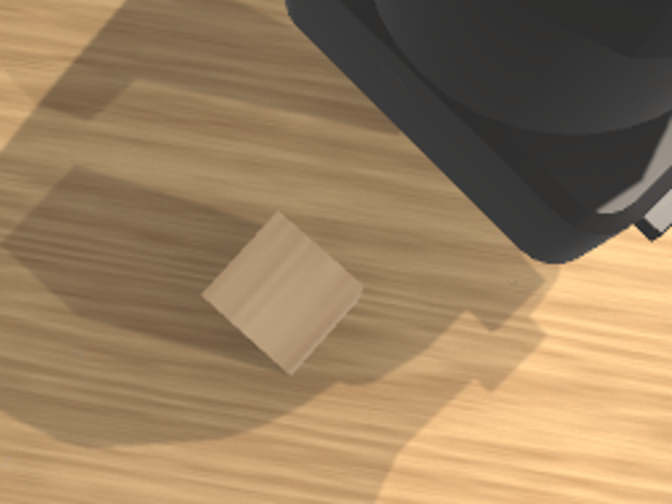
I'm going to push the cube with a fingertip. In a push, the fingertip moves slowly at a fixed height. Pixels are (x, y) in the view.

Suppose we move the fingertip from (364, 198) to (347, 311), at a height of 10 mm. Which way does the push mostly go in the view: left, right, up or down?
down

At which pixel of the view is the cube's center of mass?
(284, 296)

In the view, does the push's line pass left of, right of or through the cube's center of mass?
Right of it

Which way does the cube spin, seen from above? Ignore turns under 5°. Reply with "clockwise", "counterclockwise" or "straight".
clockwise
